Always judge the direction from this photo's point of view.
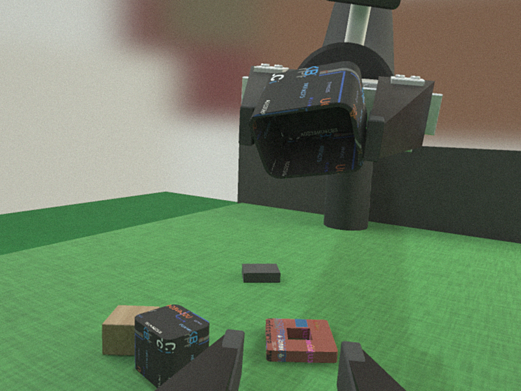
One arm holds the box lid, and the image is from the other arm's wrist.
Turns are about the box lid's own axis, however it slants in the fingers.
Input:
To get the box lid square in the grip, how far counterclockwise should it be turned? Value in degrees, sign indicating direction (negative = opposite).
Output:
-14
